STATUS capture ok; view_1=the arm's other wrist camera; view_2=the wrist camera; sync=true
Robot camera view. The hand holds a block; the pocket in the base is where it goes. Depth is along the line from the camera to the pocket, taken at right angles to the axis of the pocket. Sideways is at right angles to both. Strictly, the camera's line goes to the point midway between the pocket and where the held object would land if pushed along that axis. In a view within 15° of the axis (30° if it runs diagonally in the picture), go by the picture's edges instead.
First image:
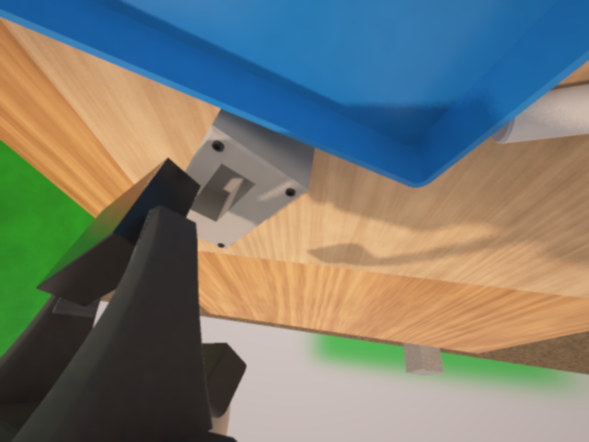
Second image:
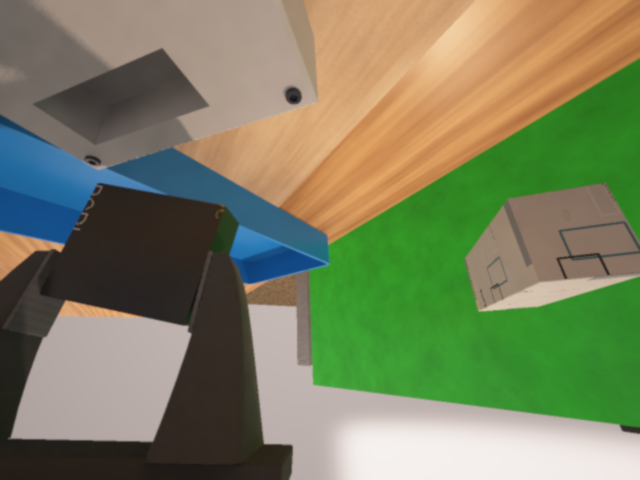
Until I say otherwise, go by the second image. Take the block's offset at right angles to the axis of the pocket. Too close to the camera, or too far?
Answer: Too far.

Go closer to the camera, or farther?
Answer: Closer.

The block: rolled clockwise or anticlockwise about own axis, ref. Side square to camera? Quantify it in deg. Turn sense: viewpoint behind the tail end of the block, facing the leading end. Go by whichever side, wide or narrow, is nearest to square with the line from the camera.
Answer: anticlockwise, 36 deg

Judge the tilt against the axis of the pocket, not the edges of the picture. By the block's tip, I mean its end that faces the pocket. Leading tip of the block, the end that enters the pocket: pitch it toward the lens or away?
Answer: Away

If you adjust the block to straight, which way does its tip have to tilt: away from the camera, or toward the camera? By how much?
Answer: Away from the camera, 12 degrees

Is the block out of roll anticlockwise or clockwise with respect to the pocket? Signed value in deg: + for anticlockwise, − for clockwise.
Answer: -17
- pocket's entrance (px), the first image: [218, 197]
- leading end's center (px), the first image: [149, 198]
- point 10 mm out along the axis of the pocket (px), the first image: [211, 214]
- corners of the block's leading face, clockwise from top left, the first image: [102, 210], [168, 156], [201, 185], [135, 230]
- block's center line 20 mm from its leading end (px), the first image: [124, 235]
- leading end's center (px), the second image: [173, 203]
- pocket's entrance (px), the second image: [122, 105]
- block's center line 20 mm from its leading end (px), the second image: [149, 260]
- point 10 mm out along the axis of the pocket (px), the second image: [113, 132]
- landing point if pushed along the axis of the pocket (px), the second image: [181, 162]
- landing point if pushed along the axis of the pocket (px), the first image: [169, 167]
